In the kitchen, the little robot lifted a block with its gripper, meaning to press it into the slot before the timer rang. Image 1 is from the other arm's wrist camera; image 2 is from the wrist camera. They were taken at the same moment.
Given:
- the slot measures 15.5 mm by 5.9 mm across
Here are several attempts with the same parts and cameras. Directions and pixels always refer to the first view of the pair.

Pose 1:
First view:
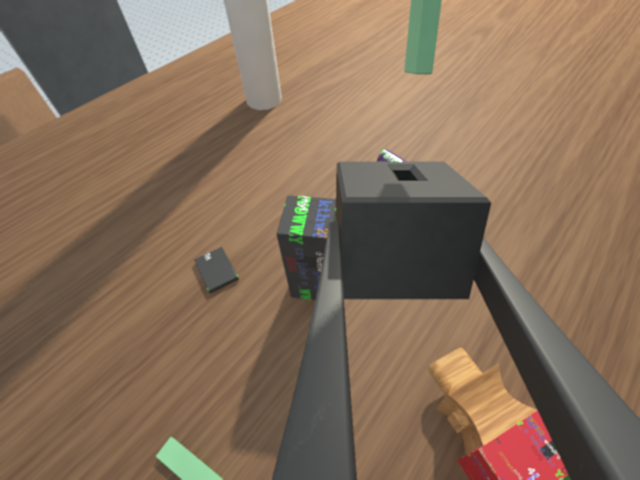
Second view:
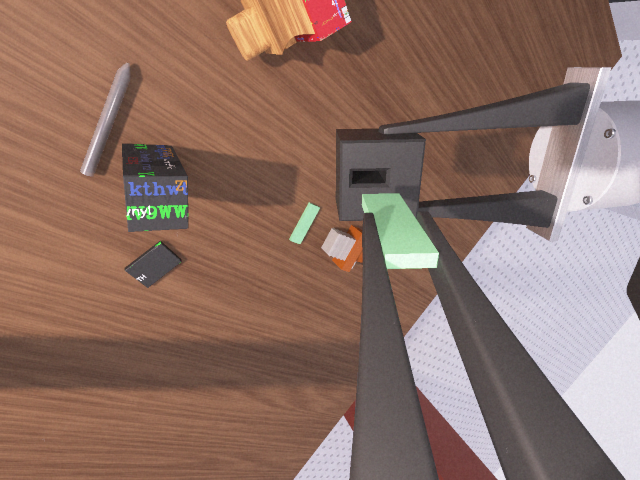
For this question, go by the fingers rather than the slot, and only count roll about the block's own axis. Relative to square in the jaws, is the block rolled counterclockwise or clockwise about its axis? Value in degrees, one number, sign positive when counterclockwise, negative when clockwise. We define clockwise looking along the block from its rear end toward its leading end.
0

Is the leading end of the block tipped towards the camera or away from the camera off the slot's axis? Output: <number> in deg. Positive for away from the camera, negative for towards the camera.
0

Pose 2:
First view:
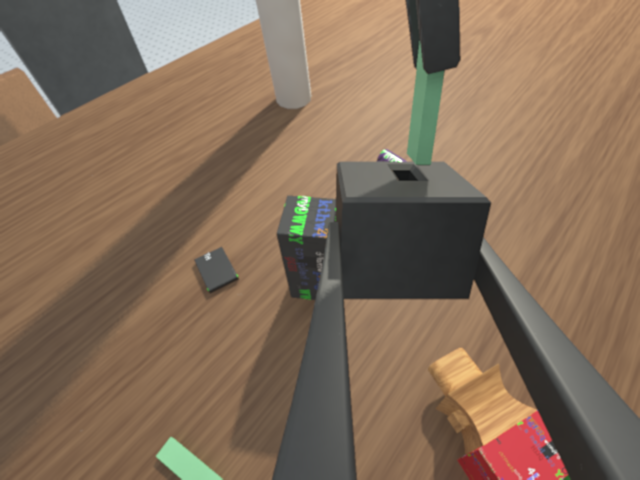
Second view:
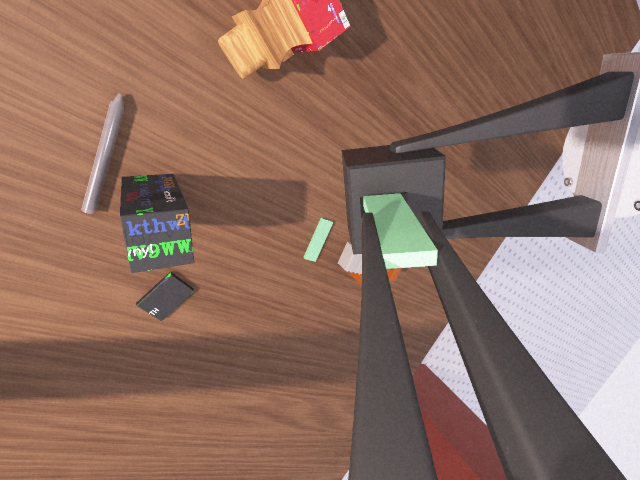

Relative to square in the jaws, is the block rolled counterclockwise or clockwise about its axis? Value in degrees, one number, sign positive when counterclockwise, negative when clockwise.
4

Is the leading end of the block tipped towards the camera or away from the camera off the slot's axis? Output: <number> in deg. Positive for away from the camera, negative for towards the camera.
-1

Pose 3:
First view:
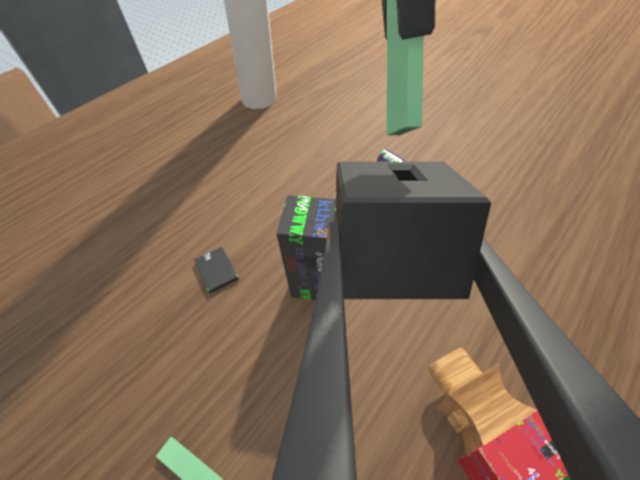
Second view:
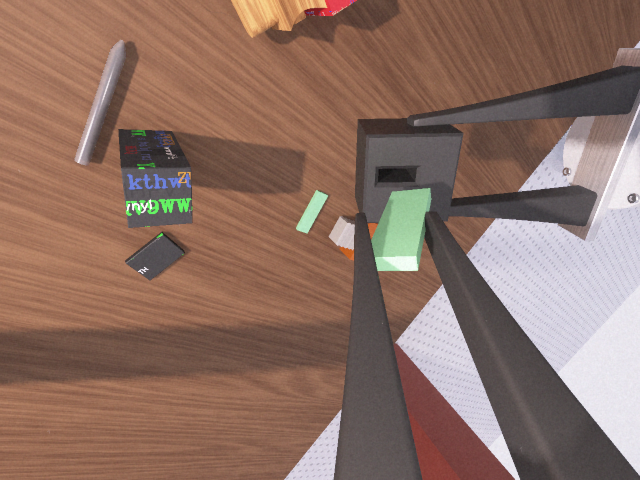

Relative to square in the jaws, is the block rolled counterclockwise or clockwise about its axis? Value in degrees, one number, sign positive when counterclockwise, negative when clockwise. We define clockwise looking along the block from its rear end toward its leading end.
13

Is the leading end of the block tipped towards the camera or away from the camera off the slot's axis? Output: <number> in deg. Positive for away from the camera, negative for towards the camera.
-19

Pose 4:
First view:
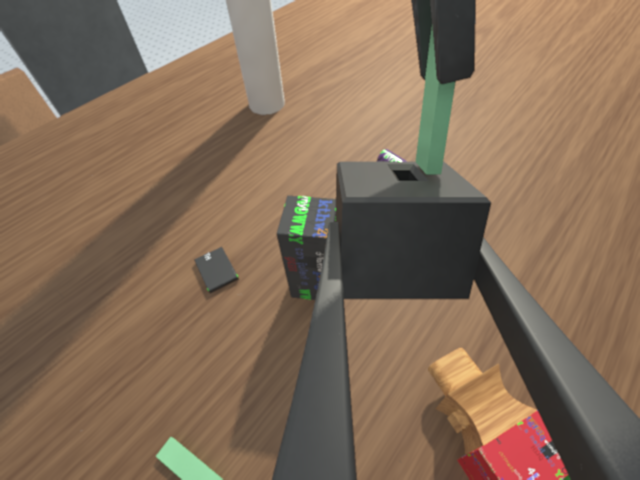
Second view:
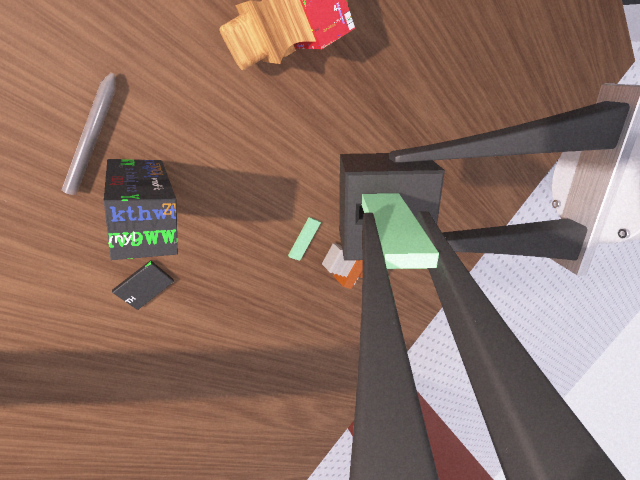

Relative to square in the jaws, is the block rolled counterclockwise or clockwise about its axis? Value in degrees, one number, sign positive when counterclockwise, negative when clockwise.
0

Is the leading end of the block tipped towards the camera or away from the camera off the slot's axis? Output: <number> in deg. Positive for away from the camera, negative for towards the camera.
0

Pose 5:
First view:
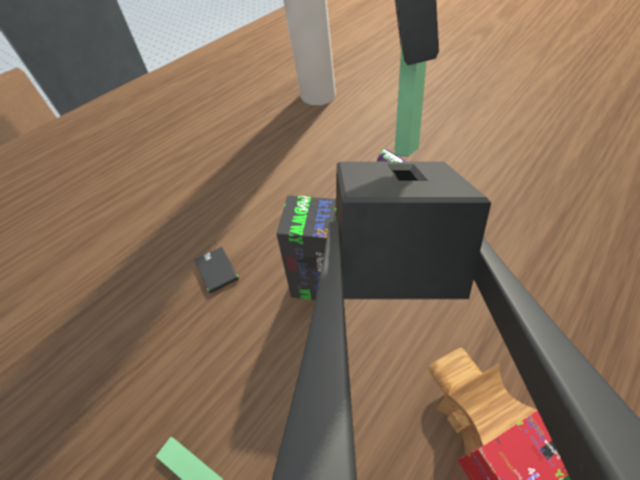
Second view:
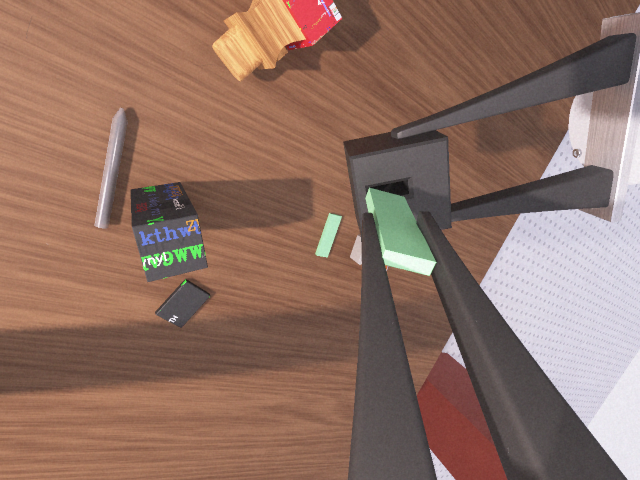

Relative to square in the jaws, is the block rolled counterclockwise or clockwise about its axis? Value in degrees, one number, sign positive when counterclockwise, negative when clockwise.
-15

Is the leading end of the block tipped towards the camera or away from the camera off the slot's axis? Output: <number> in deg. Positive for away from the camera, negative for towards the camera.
-3

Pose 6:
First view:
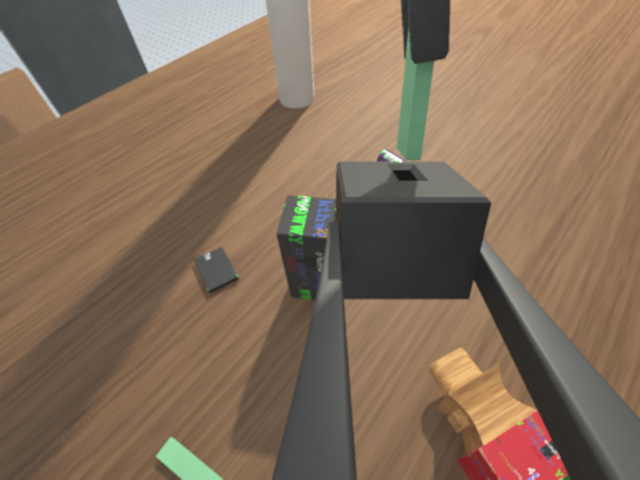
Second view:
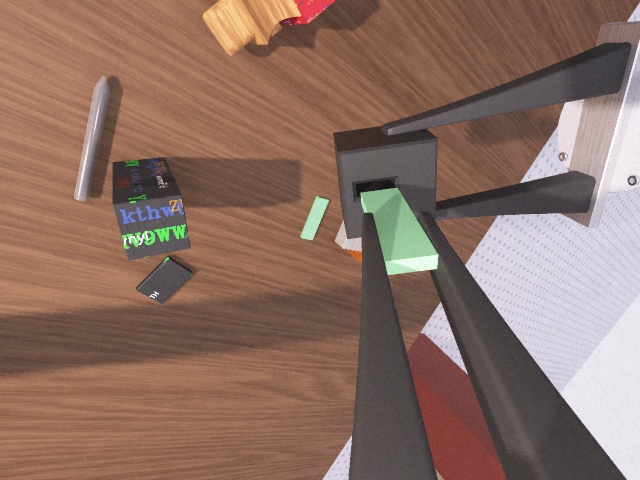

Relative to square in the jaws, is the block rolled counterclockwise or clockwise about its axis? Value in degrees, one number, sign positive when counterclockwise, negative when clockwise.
7

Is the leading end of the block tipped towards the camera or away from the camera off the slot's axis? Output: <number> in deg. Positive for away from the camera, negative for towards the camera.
0
